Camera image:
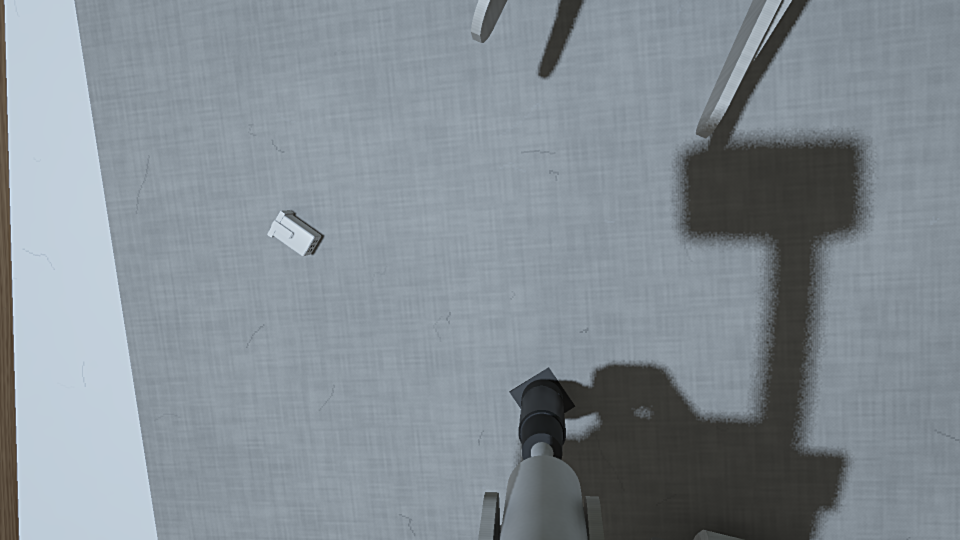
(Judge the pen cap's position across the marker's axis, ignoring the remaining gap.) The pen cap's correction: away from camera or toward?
Away from the camera.
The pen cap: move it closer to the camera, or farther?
Farther
